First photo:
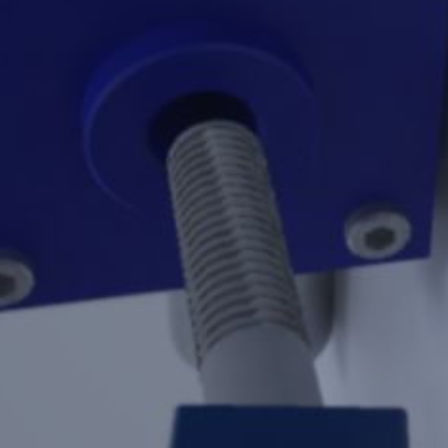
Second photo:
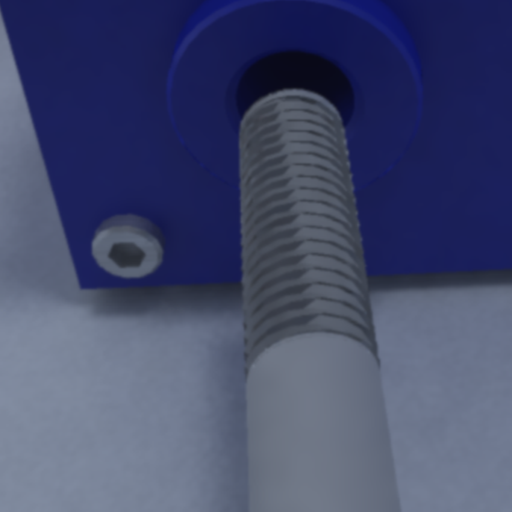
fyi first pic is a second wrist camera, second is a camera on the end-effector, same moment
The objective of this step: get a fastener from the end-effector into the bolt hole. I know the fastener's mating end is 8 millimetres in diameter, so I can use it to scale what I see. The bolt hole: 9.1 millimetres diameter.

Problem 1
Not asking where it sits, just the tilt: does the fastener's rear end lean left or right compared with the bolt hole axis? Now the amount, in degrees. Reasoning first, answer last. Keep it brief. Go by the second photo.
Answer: Leading end at [291, 130]
30 mm back along its center line: [320, 454]
If it were straight, that would be at [259, 460]
The difference has a component of 59.5 px right
At about 18.54 px/mm, that's 59.5 / 18.54 = 3.2 mm
Its rear end leans asin(3.2 / 30) = 6° that way, so its leading end points left
So: 6 deg right
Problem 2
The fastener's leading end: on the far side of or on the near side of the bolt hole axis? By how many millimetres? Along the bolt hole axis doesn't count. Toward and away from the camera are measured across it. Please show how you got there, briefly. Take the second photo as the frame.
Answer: The second photo: leading end at [291, 130], bolt hole at [294, 106]
The first photo: leading end at [215, 158], bolt hole at [203, 139]
Let g be the gap along the axis, d the offset away from the second photo's camera, and s the offset to the right in the second photo
s ≈ -0.1 mm
In the second photo it looks 1.8 mm out along the axis: 0.58 g + 0.81 d = 1.8
In the first photo it looks 0.6 mm across the axis (right is positive): 0.97 d + 0.26 s = 0.6
Solving: g = 2.2 mm, d = 0.6 mm
So: 0.6 mm to the far side
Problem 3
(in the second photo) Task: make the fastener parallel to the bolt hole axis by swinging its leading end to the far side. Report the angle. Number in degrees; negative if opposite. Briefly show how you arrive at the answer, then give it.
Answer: If it were straight, the fastener would be seen about 37° from end-on
It's seen about 36° from end-on
Its rear end leans 37 - 36 = 1° to the near side, so its leading end points to the far side
So: -1
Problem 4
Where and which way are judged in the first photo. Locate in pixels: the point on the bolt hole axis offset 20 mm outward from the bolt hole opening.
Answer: [235, 319]
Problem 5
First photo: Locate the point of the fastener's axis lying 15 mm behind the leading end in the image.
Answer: [238, 276]
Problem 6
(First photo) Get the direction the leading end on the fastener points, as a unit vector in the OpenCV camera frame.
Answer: [-0.19, -0.58, 0.79]
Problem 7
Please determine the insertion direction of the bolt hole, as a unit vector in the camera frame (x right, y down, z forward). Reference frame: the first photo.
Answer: [-0.19, -0.67, 0.72]
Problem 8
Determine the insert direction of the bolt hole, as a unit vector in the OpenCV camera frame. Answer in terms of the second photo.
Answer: [-0.02, -0.58, 0.81]
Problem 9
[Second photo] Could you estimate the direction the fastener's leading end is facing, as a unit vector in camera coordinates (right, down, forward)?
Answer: [-0.13, -0.57, 0.81]
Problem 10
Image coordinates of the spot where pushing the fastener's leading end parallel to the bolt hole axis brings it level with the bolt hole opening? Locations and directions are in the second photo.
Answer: [293, 113]
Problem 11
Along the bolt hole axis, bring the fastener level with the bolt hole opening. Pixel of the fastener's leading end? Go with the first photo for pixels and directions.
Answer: [211, 140]
